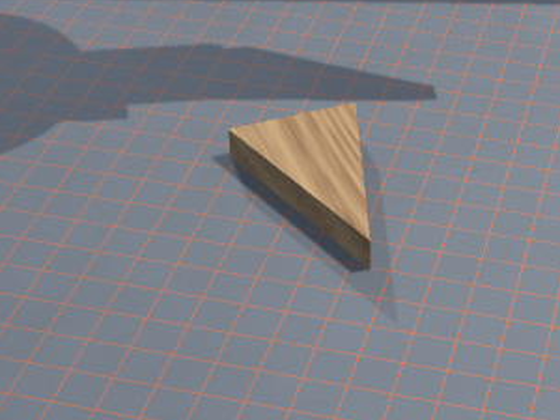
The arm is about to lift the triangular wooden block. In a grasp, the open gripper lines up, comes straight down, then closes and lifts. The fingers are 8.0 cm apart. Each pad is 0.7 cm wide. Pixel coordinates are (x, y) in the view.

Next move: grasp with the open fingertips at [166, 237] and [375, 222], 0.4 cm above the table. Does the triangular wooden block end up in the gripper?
Yes.
